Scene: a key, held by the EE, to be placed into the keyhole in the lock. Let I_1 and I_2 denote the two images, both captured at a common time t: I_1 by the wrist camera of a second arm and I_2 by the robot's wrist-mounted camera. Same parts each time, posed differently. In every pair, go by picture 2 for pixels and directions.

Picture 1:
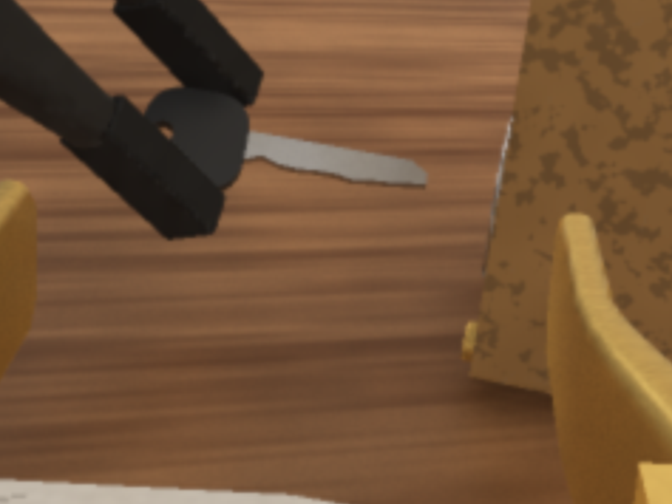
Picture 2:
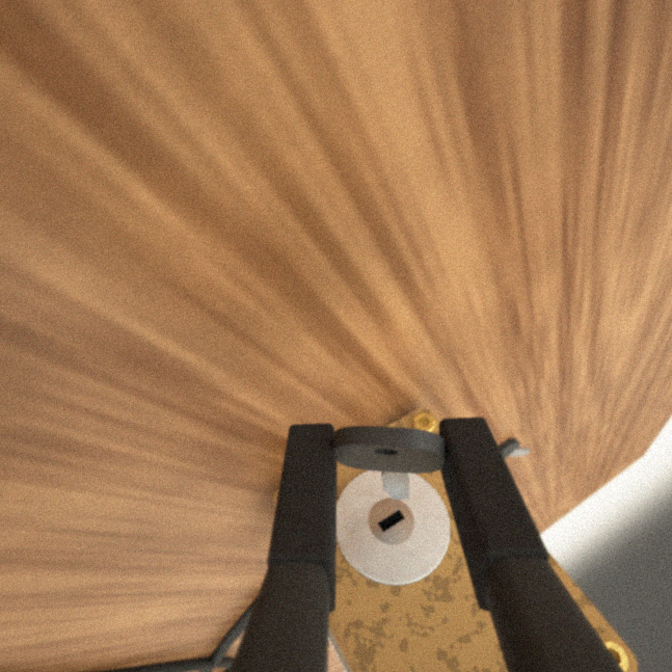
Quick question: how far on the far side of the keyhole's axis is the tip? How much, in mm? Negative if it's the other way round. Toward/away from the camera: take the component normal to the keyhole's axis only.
2.0

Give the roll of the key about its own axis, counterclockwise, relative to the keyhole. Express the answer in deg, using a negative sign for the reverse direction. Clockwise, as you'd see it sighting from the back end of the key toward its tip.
-37

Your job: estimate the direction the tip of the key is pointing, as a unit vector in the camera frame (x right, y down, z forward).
[0.17, 0.47, 0.87]

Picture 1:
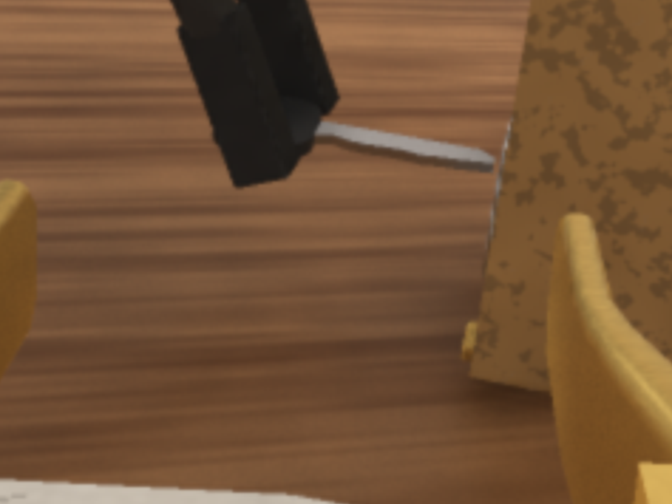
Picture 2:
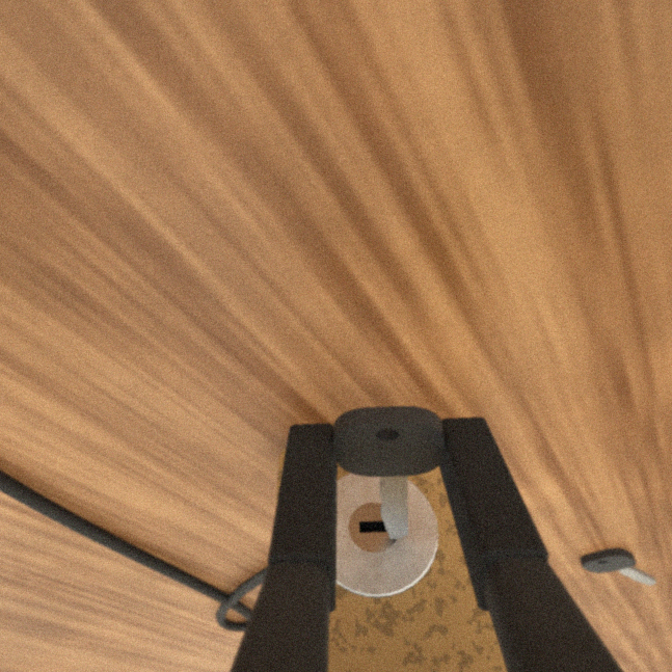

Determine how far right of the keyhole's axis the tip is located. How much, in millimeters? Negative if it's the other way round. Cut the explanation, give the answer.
5.0

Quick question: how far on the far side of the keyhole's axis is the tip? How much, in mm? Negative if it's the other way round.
-2.6

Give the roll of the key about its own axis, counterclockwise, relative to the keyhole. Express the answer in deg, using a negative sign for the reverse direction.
-2

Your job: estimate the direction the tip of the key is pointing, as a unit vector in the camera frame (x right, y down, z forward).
[0.13, 0.67, 0.73]

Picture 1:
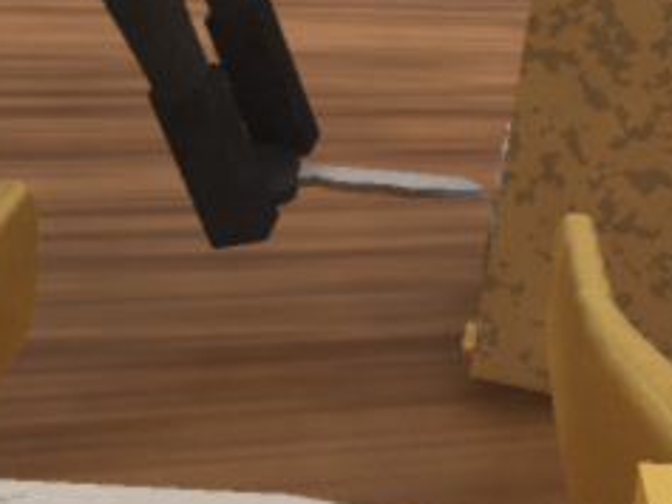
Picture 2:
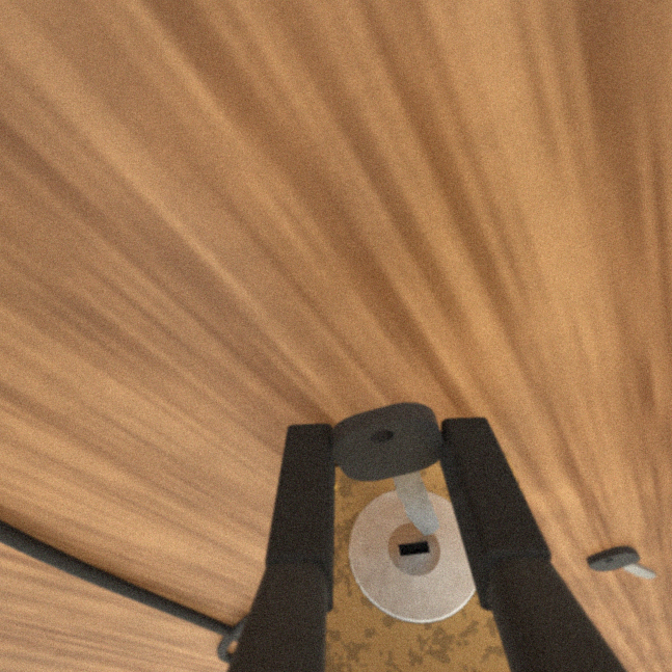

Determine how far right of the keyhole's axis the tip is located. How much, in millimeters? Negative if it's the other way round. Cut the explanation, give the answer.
2.4

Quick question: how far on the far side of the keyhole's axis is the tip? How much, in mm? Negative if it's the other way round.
3.7

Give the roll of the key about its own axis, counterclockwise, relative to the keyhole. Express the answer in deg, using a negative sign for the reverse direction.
1

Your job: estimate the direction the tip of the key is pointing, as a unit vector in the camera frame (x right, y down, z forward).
[0.31, 0.64, 0.70]

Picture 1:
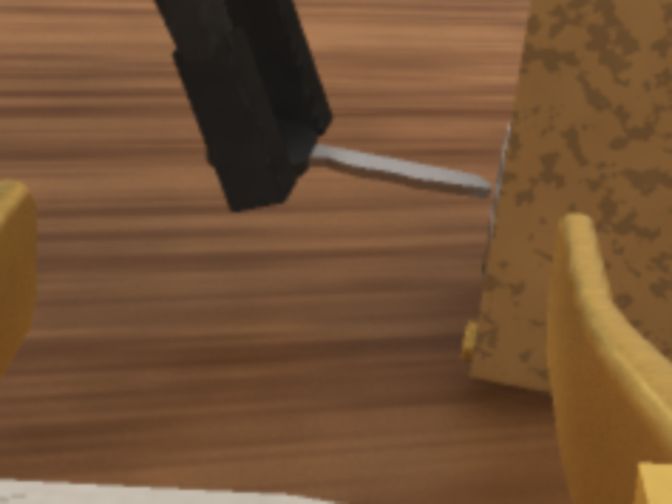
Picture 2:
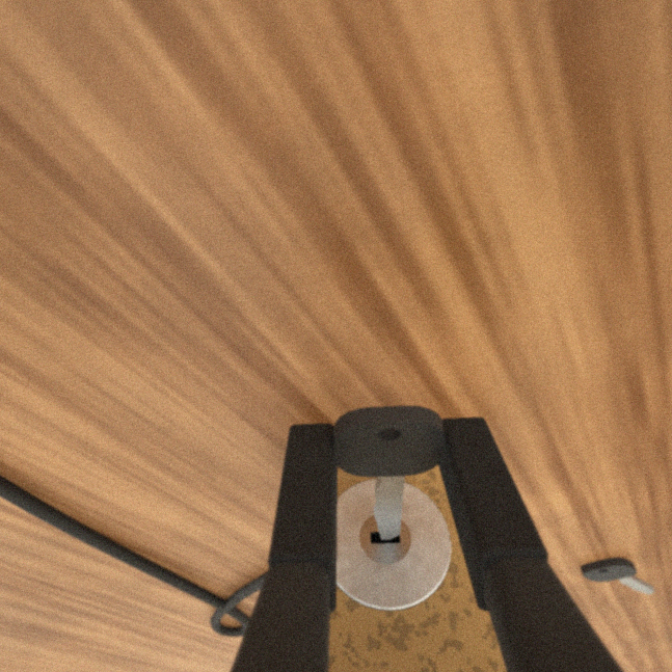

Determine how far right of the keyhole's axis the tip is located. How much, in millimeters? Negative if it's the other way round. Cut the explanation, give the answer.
0.0

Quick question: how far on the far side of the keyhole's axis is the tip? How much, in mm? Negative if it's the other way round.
0.0

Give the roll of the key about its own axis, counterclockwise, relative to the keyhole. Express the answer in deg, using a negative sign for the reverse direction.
0

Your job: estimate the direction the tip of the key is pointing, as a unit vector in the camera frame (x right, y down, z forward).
[0.08, 0.68, 0.73]

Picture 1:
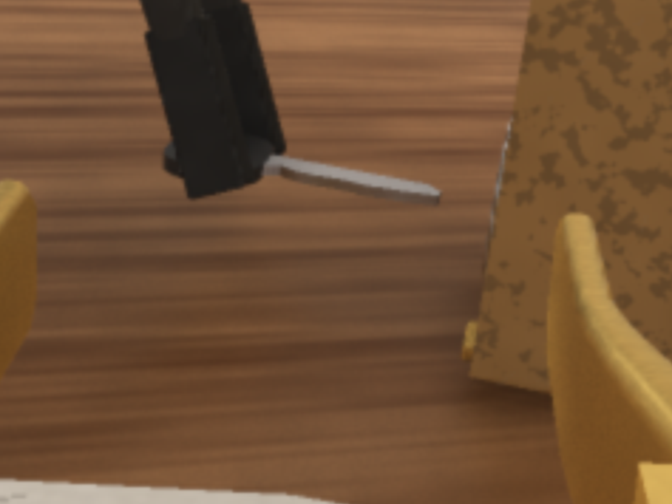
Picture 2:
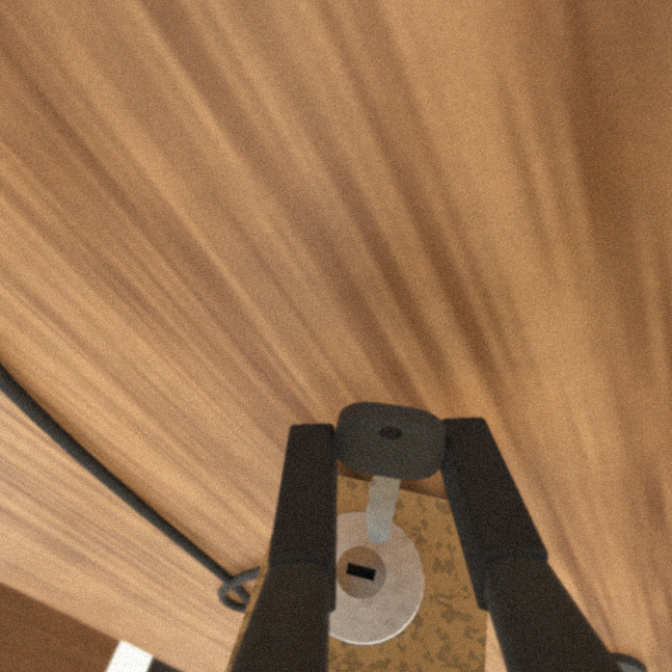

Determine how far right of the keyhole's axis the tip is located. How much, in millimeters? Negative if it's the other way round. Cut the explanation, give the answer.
3.1

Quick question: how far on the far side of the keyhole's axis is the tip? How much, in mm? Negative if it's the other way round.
4.4

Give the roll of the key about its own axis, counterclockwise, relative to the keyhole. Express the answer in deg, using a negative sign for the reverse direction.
5

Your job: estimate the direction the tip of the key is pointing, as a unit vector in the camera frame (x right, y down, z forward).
[0.02, 0.69, 0.72]

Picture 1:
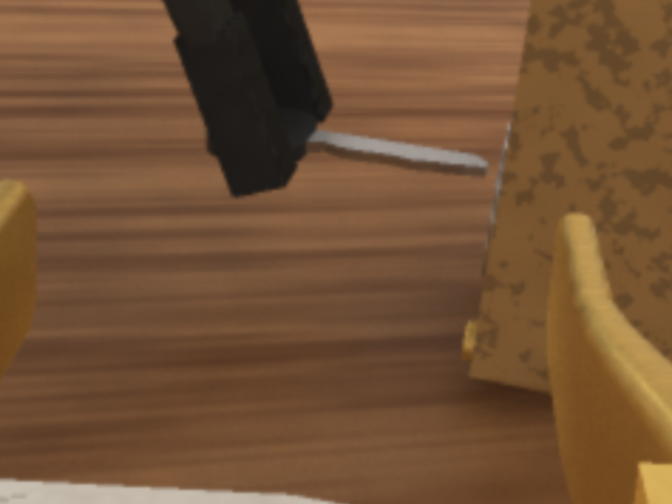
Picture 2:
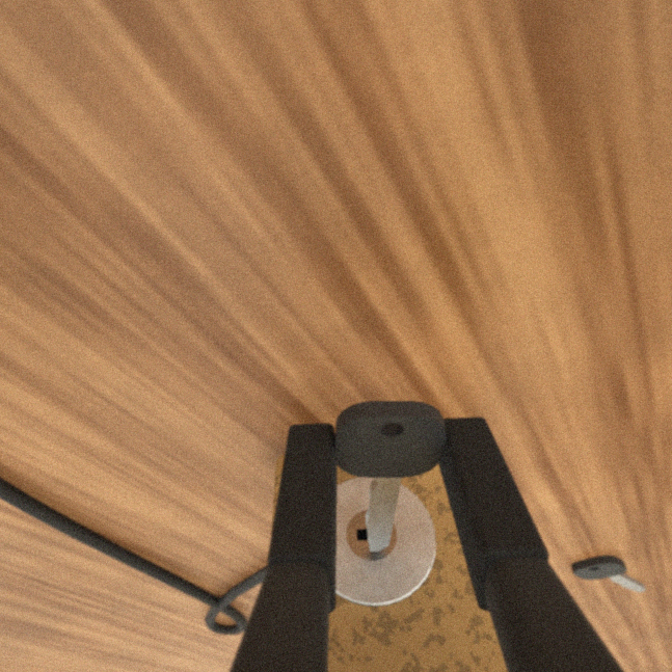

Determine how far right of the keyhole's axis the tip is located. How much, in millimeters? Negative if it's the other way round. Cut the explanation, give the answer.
0.5

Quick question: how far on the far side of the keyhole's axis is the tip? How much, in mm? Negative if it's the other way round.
-4.0

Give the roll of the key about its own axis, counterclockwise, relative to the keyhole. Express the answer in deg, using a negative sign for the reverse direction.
0

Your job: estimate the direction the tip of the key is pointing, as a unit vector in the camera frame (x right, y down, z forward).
[0.01, 0.73, 0.68]
